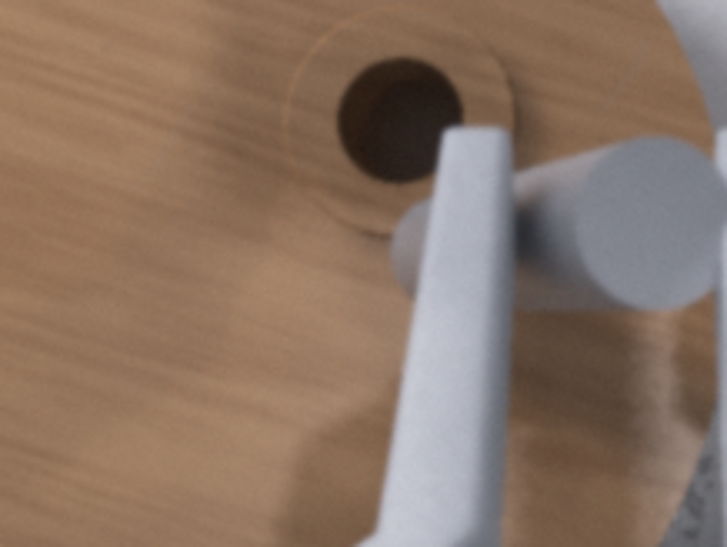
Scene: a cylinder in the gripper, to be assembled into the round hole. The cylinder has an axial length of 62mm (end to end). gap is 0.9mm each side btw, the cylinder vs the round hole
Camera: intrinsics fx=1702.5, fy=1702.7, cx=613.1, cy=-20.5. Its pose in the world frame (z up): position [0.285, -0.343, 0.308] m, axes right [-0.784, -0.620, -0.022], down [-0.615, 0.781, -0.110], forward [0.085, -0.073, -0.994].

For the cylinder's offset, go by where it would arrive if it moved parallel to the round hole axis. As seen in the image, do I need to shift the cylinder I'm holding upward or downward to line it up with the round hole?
upward
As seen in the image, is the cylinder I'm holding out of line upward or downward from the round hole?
downward
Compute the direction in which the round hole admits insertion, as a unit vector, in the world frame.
[-0.02, 0.07, -1.00]
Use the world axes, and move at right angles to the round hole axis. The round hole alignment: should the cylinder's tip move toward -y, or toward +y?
-y
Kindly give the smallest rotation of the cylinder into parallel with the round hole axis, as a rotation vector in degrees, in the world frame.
[-12, 14, 1]
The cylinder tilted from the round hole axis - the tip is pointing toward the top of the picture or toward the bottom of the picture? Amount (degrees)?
0.8° down
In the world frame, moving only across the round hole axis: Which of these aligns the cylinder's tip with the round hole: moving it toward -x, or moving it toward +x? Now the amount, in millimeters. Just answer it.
12.4 mm +x
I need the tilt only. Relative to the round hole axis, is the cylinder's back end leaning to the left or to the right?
Right
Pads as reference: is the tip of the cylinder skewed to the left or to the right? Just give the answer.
Left
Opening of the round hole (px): (400, 120)
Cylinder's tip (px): (446, 252)
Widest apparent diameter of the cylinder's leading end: 115 px
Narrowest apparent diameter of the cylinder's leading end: 111 px
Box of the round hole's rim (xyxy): [336, 57, 463, 184]
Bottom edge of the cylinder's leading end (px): (446, 310)
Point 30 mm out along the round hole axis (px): (356, 86)
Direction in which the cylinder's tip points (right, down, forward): [-0.31, 0.18, 0.93]
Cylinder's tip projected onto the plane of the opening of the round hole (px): (449, 253)
